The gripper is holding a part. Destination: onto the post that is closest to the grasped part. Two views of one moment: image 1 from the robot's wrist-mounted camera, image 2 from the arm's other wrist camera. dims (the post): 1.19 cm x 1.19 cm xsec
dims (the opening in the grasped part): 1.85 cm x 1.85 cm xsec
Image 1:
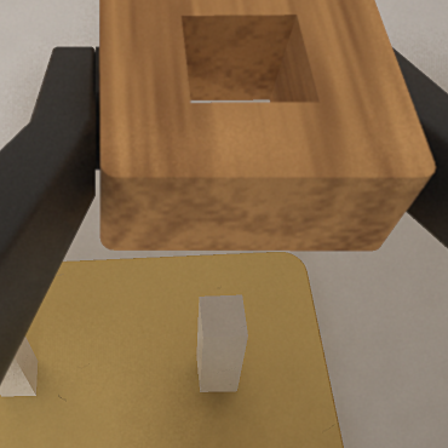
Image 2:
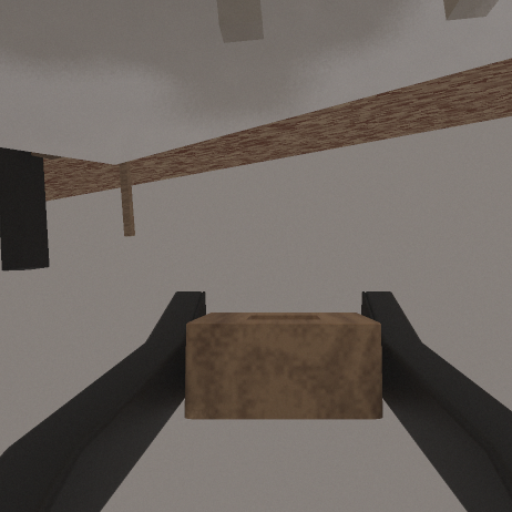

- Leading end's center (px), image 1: [225, 139]
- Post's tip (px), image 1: [223, 315]
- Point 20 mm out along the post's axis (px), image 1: [226, 283]
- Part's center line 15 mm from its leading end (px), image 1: [239, 82]
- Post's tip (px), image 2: [242, 32]
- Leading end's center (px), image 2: [283, 317]
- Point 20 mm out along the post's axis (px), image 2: [249, 100]
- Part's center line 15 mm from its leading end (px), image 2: [283, 375]
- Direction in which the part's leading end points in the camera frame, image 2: [0.00, -0.99, 0.12]
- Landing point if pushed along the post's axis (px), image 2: [253, 29]
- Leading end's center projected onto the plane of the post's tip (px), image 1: [211, 319]
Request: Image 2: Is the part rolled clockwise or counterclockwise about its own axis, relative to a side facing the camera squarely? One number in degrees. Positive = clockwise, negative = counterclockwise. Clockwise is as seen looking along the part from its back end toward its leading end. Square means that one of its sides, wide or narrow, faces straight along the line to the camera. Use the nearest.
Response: 0
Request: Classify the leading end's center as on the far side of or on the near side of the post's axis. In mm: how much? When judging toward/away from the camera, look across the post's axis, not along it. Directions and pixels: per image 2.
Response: 1.0 mm to the near side
